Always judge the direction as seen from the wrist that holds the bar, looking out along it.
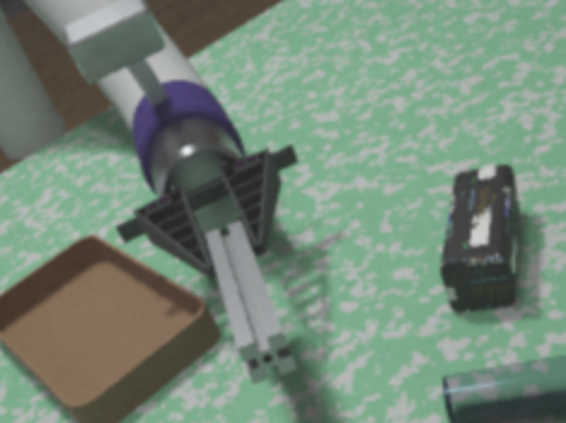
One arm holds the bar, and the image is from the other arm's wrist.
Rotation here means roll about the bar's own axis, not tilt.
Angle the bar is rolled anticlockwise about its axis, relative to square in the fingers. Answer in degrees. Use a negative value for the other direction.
+4.2

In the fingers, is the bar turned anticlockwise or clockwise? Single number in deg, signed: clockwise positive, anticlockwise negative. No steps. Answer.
-4.2
